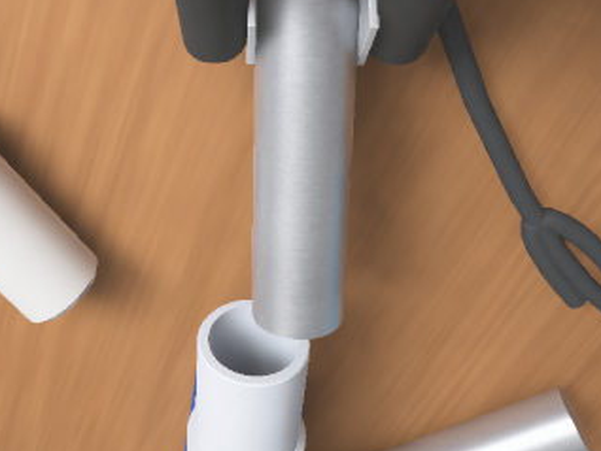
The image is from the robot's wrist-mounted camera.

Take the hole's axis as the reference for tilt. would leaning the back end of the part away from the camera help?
no
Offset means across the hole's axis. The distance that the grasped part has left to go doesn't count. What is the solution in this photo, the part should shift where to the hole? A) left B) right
A
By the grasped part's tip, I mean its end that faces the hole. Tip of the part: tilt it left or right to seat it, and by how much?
Left by 4°
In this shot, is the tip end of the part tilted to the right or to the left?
It's tilted to the right.
